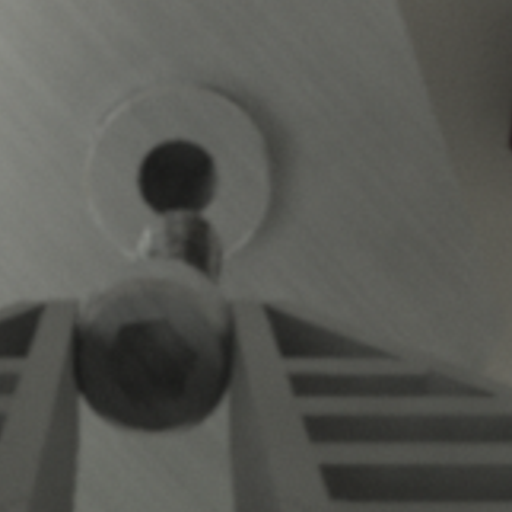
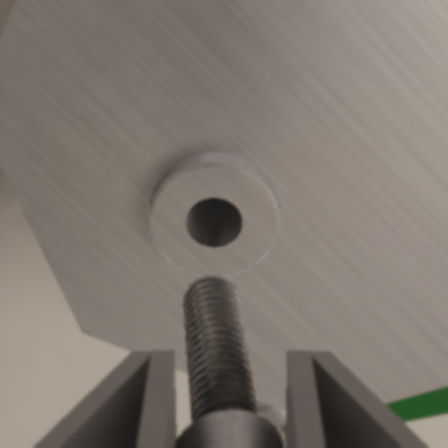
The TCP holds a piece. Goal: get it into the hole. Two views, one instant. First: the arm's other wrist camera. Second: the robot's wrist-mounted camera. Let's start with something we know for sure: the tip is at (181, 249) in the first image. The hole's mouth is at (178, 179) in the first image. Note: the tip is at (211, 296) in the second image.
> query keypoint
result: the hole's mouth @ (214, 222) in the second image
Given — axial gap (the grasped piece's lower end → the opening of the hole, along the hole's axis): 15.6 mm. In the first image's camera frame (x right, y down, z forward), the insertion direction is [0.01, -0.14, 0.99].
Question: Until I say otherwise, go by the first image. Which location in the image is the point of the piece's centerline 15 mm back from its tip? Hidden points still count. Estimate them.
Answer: (164, 311)
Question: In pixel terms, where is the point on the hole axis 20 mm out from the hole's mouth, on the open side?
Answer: (182, 259)
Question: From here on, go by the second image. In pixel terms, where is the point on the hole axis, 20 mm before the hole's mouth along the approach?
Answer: (210, 331)
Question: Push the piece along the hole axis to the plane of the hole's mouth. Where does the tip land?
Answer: (214, 217)
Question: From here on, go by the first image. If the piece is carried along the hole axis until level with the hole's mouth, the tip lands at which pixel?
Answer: (178, 188)
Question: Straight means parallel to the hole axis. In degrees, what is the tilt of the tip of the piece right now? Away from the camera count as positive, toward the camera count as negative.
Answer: +4°
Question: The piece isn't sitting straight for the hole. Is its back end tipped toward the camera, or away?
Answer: Toward
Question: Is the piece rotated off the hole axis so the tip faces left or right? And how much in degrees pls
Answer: 5° right
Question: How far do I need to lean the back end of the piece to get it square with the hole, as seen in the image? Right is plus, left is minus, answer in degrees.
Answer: 5°
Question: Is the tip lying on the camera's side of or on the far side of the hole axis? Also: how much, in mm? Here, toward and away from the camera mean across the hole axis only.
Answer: 0.8 mm to the far side
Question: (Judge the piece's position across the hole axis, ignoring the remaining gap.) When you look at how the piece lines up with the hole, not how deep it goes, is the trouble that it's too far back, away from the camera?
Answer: Yes
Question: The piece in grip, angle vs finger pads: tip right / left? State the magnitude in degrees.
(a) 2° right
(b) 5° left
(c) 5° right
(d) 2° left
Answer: c
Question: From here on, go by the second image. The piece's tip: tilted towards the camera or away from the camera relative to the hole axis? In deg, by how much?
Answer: 3° towards
